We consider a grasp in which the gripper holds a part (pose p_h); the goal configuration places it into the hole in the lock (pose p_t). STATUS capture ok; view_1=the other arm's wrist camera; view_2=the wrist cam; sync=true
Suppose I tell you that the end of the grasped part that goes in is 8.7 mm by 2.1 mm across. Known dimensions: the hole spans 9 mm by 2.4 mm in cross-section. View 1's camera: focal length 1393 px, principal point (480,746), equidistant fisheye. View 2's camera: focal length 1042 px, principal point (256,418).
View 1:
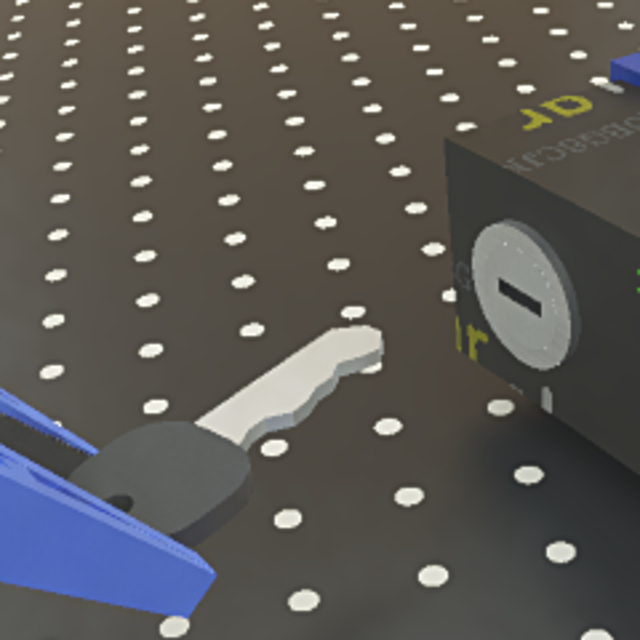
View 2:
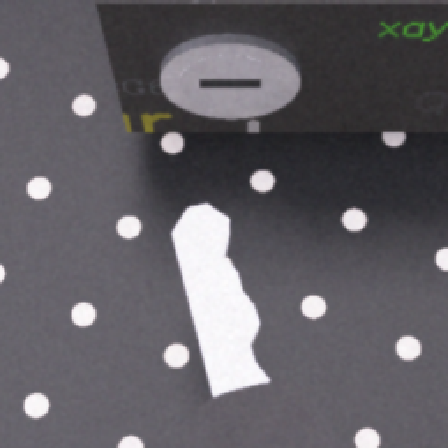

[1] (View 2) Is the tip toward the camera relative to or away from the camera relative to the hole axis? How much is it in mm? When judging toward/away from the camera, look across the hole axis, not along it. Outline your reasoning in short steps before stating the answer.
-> View 2: tip at (197,209), hole at (230,83)
View 1: tip at (374,335), hole at (519,297)
Let g be the gap along the axis, d the offset away from view 2's camera, and s the offset to the right in view 2
s ≈ -4.4 mm
In view 2 it looks 16.9 mm out along the axis: 0.86 g + 0.51 d + 0.01 s = 16.9
In view 1 it looks -3.0 mm across the axis (down is positive): 0.77 d + 0.64 s = -3.0
Solving: g = 19.8 mm, d = -0.2 mm
Answer: 0.2 mm toward

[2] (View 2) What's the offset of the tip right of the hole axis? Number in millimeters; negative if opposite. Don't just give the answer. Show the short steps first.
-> Tip at (197,209), hole at (230,83)
Gap along the axis ≈ 19.8 mm
Pushed straight in, it lands at (199,82)
Its miss has a component of 30.6 px left
Scale that way ≈ 6.89 px/mm
Offset = 30.6 / 6.89 = 4.4 mm
Answer: -4.4
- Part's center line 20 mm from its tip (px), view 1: (261,413)
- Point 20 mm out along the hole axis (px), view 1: (393,352)
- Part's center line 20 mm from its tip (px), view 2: (232,340)
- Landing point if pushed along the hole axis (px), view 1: (498,281)
